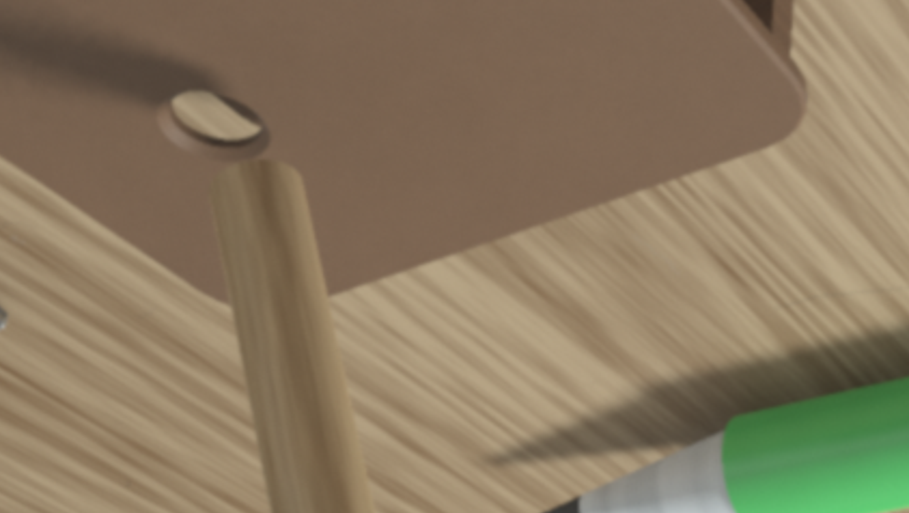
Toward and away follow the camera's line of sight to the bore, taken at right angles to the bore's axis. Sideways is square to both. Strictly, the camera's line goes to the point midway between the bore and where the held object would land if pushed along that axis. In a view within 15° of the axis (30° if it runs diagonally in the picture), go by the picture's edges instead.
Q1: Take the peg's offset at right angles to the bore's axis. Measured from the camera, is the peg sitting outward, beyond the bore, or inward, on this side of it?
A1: Inward
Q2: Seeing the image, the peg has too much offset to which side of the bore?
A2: The right
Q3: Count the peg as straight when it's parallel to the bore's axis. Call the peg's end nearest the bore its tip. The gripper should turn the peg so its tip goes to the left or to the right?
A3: So the tip goes to the right.
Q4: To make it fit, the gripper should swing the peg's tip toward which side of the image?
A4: Right
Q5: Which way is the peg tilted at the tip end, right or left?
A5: Left
